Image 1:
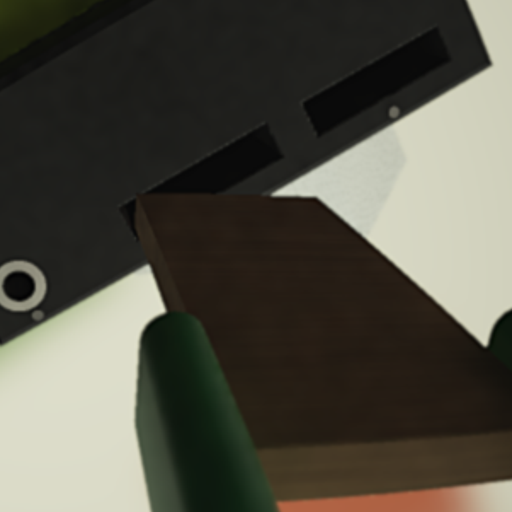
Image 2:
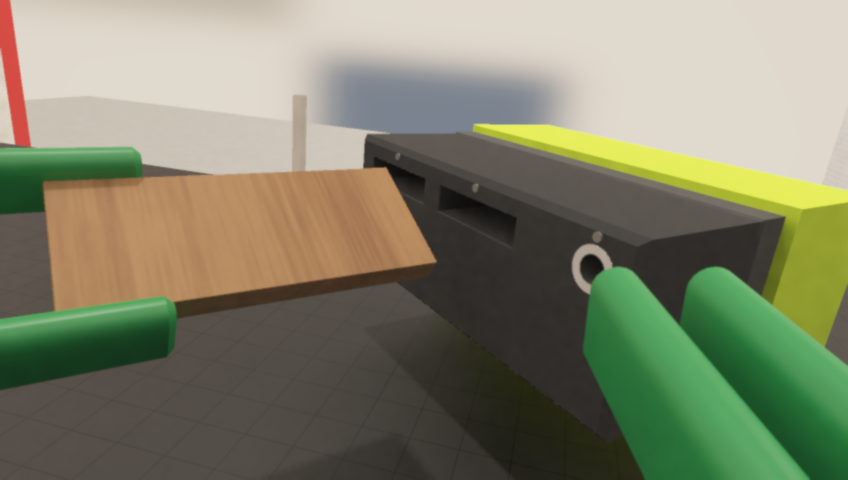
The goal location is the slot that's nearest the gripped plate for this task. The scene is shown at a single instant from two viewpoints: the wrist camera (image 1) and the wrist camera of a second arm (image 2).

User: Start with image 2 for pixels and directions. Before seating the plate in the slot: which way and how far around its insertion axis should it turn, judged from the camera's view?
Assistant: counterclockwise 31°
